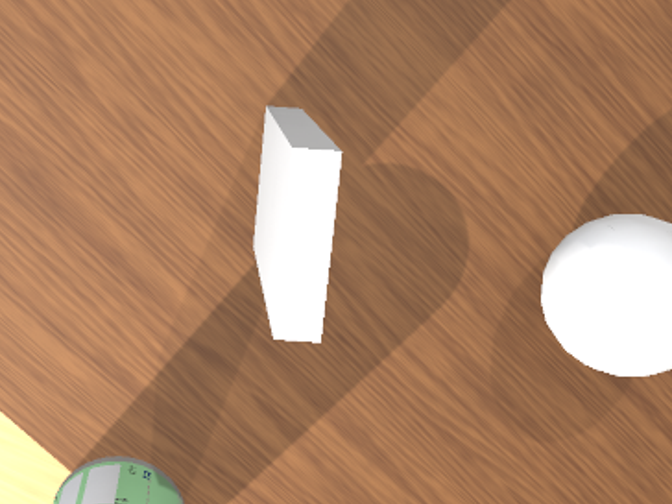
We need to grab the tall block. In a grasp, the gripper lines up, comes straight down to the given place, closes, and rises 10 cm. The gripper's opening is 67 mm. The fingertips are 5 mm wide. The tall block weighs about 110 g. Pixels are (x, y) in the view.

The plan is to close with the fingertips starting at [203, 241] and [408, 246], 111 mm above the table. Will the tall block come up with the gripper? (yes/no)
yes
